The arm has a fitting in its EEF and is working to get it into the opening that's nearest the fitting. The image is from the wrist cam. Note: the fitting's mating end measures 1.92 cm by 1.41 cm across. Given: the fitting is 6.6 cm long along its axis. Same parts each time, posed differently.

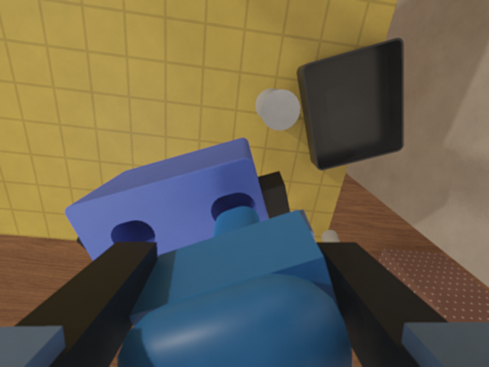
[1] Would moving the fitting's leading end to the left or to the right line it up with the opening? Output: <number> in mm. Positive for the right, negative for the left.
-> -1.9
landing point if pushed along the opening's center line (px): [237, 210]

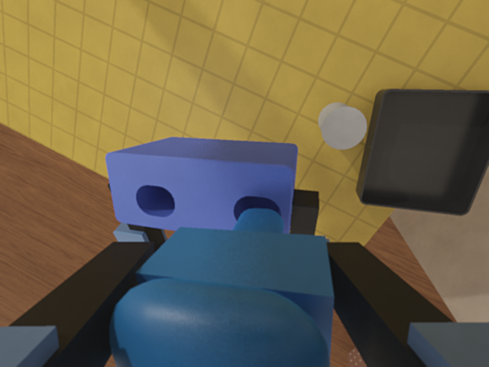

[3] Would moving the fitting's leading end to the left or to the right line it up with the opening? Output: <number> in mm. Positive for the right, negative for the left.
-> -3.3
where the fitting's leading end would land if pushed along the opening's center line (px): [263, 216]

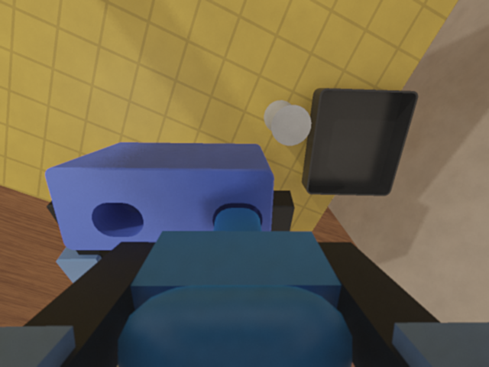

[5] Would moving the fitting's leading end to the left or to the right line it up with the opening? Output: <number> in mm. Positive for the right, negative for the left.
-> 0.0
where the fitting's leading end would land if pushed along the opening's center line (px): [237, 220]

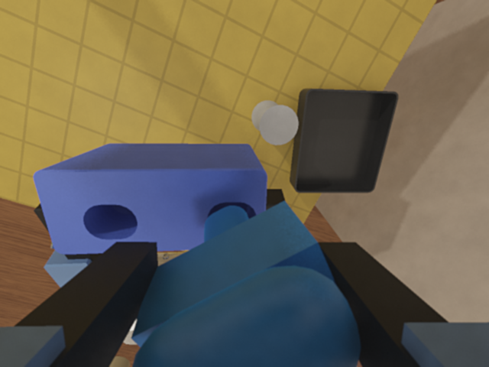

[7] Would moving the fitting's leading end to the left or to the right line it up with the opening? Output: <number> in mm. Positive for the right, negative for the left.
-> 2.6
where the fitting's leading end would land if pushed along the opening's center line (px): [226, 219]

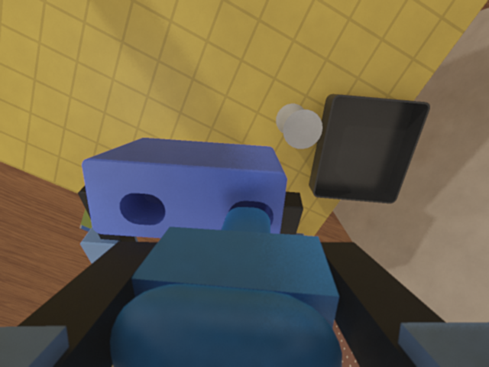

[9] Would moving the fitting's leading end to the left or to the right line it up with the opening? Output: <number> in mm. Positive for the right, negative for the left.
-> 1.4
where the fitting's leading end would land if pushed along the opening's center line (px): [247, 210]
